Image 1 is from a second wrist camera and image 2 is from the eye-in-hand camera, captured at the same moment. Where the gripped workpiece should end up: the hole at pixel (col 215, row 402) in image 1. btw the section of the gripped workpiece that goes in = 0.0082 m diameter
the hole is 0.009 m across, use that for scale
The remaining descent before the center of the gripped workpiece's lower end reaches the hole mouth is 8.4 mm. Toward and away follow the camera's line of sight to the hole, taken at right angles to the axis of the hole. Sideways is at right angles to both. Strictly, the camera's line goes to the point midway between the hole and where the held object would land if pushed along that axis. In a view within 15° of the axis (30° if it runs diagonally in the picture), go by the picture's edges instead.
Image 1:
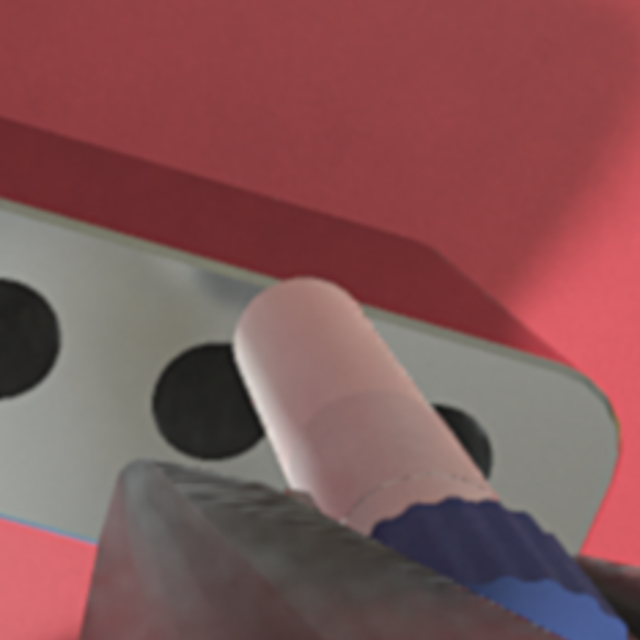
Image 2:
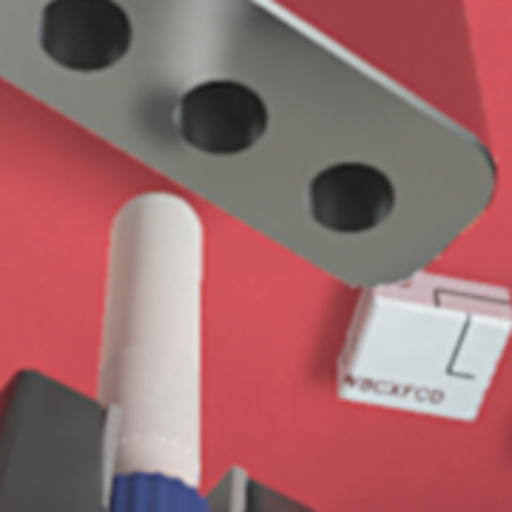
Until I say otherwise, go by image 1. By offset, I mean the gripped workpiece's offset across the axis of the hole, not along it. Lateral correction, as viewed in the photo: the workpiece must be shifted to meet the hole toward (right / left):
Left
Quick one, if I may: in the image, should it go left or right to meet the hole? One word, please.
left
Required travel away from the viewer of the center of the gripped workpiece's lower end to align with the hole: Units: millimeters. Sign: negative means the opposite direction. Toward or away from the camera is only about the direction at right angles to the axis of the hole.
+5
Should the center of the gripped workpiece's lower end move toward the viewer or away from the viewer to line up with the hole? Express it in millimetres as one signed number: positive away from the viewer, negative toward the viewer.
+5
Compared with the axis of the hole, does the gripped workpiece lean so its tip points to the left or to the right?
Right
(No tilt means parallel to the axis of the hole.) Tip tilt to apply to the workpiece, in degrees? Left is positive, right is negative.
+2.4°
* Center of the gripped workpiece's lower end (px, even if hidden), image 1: (297, 335)
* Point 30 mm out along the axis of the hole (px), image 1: (323, 622)
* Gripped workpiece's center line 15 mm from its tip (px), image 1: (351, 430)
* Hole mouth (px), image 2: (221, 117)
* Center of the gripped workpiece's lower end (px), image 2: (156, 224)
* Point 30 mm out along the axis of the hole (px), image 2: (207, 340)
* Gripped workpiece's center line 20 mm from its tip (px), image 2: (149, 384)
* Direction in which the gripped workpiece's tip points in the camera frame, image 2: [-0.07, -0.46, 0.89]
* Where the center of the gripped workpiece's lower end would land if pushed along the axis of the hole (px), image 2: (162, 168)
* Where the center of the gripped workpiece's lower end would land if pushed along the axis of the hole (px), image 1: (269, 295)
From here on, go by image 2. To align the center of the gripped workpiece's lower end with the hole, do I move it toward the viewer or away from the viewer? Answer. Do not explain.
Toward
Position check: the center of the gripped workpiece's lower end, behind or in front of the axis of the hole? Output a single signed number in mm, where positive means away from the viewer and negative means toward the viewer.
+7
